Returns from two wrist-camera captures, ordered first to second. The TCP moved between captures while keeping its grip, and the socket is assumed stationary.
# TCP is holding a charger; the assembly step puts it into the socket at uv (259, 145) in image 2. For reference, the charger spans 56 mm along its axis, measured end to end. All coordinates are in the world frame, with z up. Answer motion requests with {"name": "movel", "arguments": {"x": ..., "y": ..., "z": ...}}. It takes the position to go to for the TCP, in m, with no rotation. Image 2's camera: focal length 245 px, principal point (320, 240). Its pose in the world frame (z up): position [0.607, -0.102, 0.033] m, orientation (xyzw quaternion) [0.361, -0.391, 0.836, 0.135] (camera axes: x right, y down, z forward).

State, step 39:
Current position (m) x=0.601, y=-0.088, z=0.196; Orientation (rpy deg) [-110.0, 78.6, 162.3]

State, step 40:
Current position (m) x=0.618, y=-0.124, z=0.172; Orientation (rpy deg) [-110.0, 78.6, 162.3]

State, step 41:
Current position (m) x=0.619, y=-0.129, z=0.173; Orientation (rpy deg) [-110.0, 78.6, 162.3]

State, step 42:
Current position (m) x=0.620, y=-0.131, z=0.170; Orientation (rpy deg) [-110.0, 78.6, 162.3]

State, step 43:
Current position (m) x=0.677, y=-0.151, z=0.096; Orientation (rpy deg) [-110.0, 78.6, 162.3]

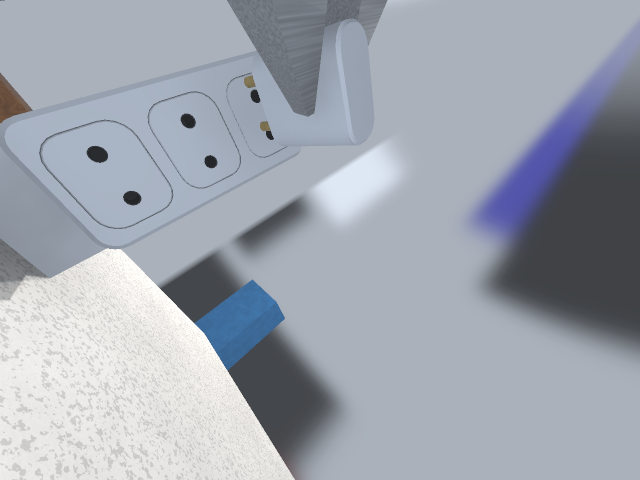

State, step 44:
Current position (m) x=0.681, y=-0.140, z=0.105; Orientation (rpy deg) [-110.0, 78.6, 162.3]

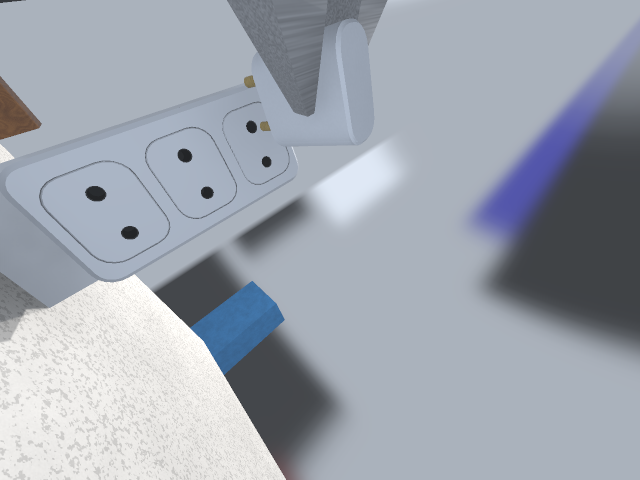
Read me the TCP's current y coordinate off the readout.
-0.140
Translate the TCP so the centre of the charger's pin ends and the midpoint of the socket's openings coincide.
{"name": "movel", "arguments": {"x": 0.685, "y": -0.161, "z": 0.104}}
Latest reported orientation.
[-110.0, 78.6, 162.3]
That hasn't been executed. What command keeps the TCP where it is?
{"name": "movel", "arguments": {"x": 0.681, "y": -0.140, "z": 0.105}}
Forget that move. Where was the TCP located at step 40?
x=0.618, y=-0.124, z=0.172
